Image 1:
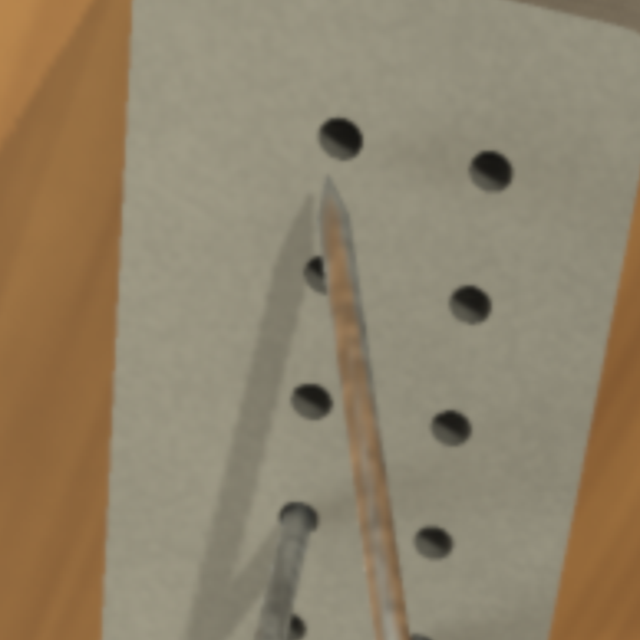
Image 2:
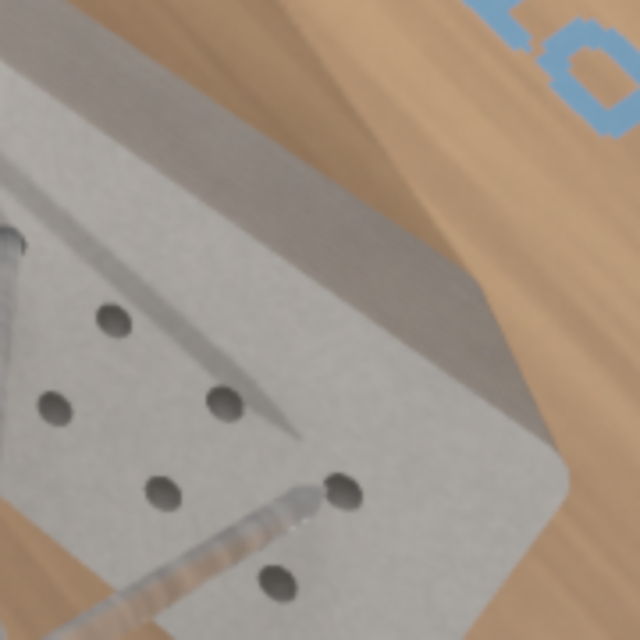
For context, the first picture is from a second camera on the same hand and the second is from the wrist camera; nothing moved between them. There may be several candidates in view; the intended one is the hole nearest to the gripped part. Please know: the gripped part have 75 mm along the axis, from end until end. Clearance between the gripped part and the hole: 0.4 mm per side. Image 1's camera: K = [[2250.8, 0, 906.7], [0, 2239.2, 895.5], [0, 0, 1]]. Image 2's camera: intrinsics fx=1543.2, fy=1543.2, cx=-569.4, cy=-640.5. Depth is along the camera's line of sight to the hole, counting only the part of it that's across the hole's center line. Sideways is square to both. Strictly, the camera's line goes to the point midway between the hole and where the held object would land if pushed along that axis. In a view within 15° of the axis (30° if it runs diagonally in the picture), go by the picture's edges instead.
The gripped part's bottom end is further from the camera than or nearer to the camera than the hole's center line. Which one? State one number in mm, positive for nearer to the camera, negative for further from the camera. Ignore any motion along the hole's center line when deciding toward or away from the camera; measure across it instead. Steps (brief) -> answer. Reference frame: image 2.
Image 2: tip at (326, 487), hole at (342, 492)
Image 1: tip at (327, 176), hole at (340, 138)
Let g be the gap along the axis, d the offset away from image 2's camera, and s the offset to the right in image 2
s ≈ -1.1 mm
In image 2 it looks -0.3 mm out along the axis: 0.49 g + 0.87 d + 0.01 s = -0.3
In image 1 it looks 2.5 mm out along the axis: 0.4 g - 0.7 d - 0.59 s = 2.5
Solving: g = 2.0 mm, d = -1.5 mm
=> 1.5
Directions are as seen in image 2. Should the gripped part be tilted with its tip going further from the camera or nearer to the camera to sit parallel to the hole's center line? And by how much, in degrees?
nearer, 9°
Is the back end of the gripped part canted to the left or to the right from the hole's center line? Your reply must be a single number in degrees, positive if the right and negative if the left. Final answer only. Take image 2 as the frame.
-33
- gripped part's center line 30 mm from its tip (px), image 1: (388, 612)
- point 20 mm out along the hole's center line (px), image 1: (301, 278)
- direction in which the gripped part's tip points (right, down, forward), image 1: [-0.19, -0.95, 0.26]
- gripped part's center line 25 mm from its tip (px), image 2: (134, 605)
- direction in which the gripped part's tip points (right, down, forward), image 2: [0.84, 0.07, 0.54]
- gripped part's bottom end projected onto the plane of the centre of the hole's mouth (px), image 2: (323, 471)
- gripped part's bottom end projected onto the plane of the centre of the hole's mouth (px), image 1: (331, 163)
